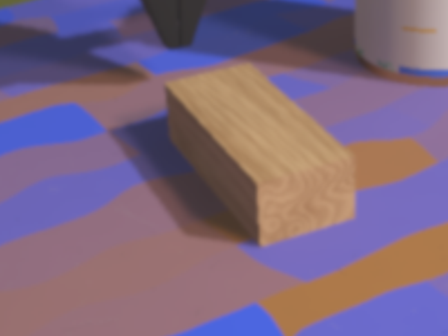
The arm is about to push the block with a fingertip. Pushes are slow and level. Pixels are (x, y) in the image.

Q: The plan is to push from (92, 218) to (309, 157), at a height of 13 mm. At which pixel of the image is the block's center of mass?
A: (254, 146)

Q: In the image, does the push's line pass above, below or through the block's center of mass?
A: Below it

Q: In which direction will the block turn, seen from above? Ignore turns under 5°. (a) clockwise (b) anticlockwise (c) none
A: b
